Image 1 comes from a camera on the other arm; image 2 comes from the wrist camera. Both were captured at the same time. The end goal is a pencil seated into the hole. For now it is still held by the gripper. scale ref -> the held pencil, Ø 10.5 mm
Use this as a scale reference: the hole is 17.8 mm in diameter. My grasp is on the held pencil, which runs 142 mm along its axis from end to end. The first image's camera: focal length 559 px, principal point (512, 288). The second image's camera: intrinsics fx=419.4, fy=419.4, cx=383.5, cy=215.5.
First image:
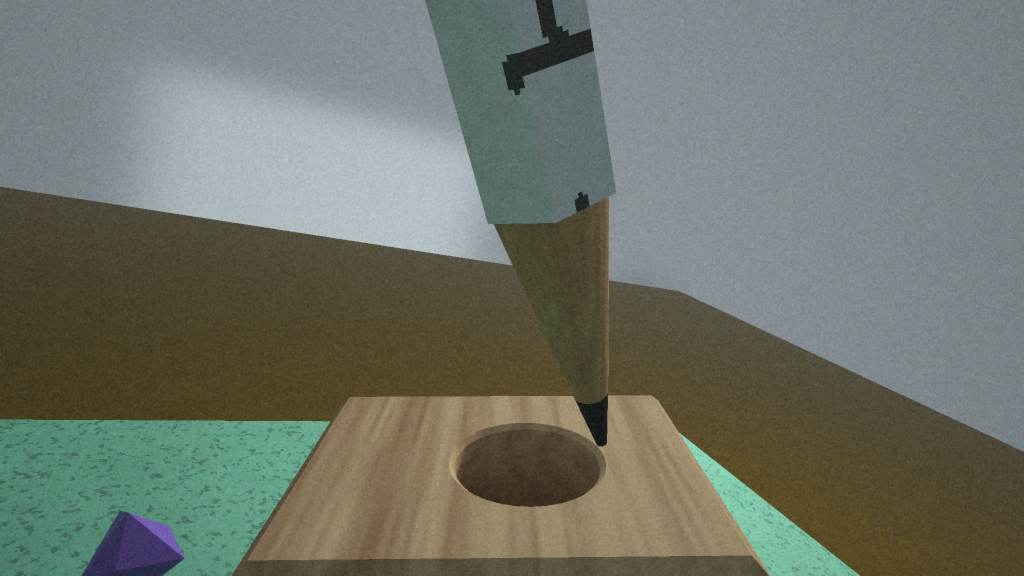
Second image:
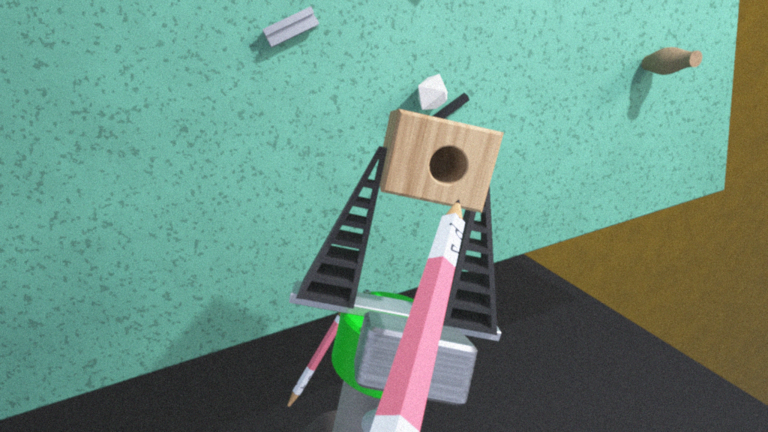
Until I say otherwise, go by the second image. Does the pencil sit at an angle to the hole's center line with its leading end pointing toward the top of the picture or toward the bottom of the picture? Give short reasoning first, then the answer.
Leading end at (458, 200)
50 mm back along its center line: (443, 255)
If it were straight, that would be at (489, 229)
The difference has a component of 28.6 px toward the bottom of the picture
At about 2.82 px/mm, that's 28.6 / 2.82 = 10.1 mm
Its tail end leans asin(10.1 / 50) = 12° that way, so its leading end points toward the top of the picture
=> Up

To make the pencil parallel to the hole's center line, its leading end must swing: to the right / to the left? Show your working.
Leading end at (458, 200)
50 mm back along its center line: (443, 255)
If it were straight, that would be at (489, 229)
The difference has a component of 42.4 px to the left
At about 2.92 px/mm, that's 42.4 / 2.92 = 14.5 mm
Its tail end leans asin(14.5 / 50) = 17° that way, so its leading end points to the right
=> Left

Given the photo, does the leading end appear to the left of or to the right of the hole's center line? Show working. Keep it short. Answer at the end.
Leading end at (458, 200), hole at (448, 165)
Gap along the axis ≈ 9.7 mm
Pushed straight in, it lands at (454, 196)
Its miss has a component of 7.0 px to the right
Scale that way ≈ 2.12 px/mm
Offset = 7.0 / 2.12 = 3.3 mm
=> Right

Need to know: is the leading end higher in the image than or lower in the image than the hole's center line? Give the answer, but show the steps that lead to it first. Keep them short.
Leading end at (458, 200), hole at (448, 165)
Gap along the axis ≈ 9.7 mm
Pushed straight in, it lands at (454, 196)
Its miss has a component of 31.1 px toward the bottom of the picture
Scale that way ≈ 2.12 px/mm
Offset = 31.1 / 2.12 = 14.7 mm
=> Lower
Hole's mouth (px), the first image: (527, 459)
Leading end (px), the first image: (601, 442)
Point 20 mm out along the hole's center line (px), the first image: (528, 301)
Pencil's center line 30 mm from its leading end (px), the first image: (533, 132)
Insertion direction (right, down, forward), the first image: [0.00, 0.97, 0.23]
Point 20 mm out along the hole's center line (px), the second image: (457, 170)
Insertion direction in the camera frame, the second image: [-0.03, -0.23, 0.97]
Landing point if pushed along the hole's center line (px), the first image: (597, 531)

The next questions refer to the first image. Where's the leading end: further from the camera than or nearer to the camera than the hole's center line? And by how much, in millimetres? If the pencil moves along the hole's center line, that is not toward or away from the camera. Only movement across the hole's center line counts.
Nearer, 12.8 mm
